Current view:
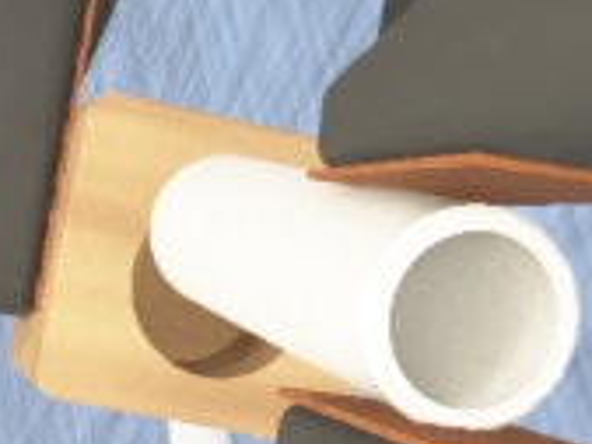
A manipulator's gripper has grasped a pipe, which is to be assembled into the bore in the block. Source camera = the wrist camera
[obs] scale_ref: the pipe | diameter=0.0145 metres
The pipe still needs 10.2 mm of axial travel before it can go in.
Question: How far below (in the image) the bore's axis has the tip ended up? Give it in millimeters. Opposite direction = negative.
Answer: -6

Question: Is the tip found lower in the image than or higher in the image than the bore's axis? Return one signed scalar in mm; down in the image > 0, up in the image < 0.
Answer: -6

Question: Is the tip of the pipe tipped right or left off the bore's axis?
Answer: left

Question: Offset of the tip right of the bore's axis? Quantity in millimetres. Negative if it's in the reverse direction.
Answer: -2

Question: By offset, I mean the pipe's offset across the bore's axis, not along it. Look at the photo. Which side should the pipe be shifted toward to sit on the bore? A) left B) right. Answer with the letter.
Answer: B

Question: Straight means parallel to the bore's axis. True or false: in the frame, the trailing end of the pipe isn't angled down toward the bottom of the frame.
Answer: False

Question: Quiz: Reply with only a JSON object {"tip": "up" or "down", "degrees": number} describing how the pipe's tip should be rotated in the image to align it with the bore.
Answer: {"tip": "down", "degrees": 5}
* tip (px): x=224, y=231
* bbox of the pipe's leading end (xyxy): [150, 155, 297, 305]
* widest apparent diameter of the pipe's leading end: 151 px
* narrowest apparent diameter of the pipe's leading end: 145 px
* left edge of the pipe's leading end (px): x=150, y=231
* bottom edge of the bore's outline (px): x=222, y=378
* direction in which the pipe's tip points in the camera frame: [-0.26, -0.17, 0.95]
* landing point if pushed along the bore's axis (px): x=205, y=230
